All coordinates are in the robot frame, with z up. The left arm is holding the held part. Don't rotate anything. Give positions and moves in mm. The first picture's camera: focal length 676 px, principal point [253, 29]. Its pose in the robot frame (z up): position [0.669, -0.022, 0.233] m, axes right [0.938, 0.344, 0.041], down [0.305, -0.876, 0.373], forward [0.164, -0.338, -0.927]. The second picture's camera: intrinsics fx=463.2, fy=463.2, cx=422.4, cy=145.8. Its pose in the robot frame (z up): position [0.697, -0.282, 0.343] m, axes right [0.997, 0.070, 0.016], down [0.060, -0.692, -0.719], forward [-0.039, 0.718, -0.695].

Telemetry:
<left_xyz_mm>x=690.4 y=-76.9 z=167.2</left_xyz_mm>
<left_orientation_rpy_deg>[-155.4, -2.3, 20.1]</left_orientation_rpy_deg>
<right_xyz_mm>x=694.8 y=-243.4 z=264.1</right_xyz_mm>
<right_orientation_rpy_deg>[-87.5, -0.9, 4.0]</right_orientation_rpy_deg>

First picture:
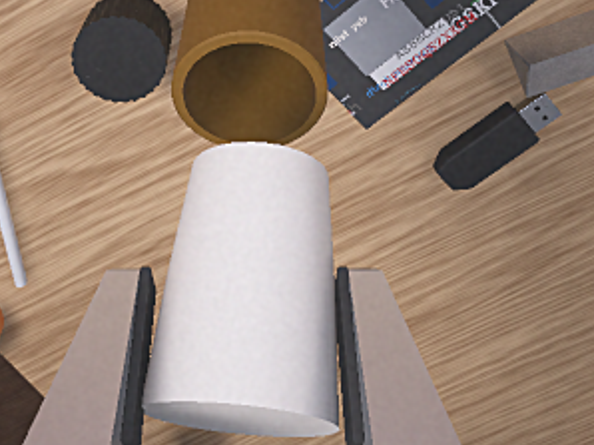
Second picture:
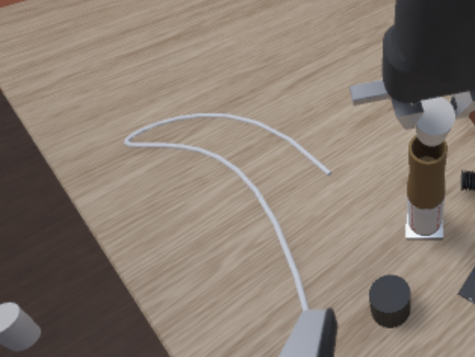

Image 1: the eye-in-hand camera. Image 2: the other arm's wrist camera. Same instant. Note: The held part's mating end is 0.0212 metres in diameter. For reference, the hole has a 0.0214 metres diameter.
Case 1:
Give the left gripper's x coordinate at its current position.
690.4 mm
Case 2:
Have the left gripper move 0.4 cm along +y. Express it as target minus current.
x=0.0 y=4.0 z=0.0
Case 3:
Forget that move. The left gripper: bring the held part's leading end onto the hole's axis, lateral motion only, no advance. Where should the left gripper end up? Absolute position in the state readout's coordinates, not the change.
x=688.7 y=-78.1 z=166.9
